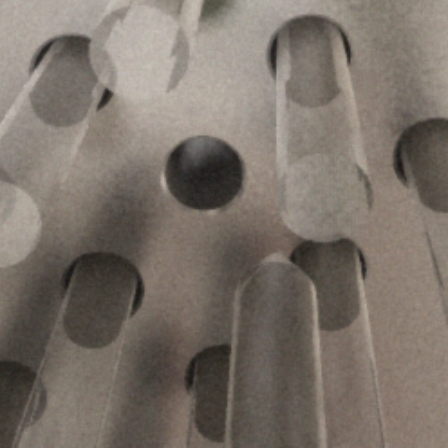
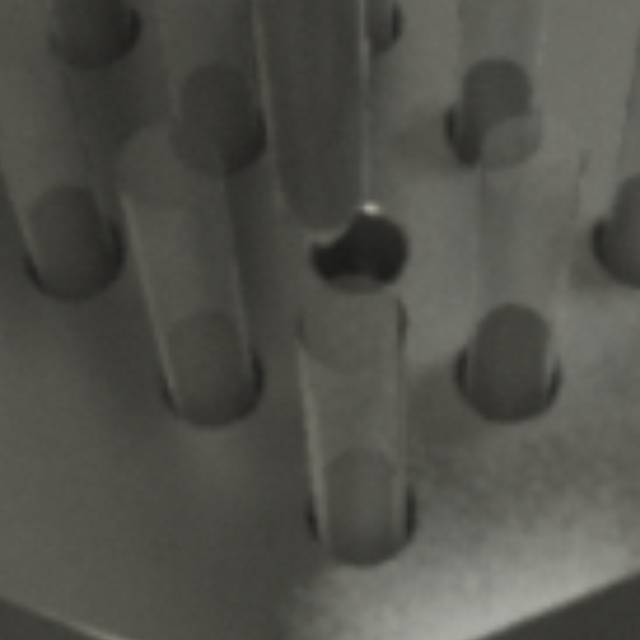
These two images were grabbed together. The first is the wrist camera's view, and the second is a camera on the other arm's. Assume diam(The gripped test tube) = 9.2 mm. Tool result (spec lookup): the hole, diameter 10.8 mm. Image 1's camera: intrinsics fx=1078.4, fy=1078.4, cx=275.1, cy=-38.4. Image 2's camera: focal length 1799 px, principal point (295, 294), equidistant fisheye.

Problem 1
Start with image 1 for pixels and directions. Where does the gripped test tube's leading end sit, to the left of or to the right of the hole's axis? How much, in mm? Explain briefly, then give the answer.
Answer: Tip at (275, 261), hole at (203, 175)
Gap along the axis ≈ 19.2 mm
Pushed straight in, it lands at (275, 190)
Its miss has a component of 72.9 px to the right
Scale that way ≈ 7.32 px/mm
Offset = 72.9 / 7.32 = 10.0 mm
Final answer: 10.0 mm right
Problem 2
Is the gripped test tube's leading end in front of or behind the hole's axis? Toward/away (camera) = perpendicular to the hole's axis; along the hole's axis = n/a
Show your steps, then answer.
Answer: Image 1: tip at (275, 261), hole at (203, 175)
Image 2: tip at (325, 235), hole at (358, 249)
Let g be the gap along the axis, d the offset away from image 1's camera, and s the offset to the right in image 1
s ≈ 10.0 mm
In image 1 it looks 8.7 mm out along the axis: 0.43 g + 0.9 d - 0.07 s = 8.7
In image 2 it looks -3.2 mm across the axis (right is positive): -0.98 d - 0.18 s = -3.2
Solving: g = 18.9 mm, d = 1.4 mm
Final answer: behind
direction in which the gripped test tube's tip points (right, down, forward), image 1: [0.00, -0.24, 0.97]
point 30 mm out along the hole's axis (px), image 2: (351, 91)
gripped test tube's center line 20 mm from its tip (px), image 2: (316, 120)
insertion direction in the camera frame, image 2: [0.05, 0.48, 0.87]
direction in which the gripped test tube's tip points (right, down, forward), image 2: [0.05, 0.48, 0.87]
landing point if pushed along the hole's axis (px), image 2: (331, 326)
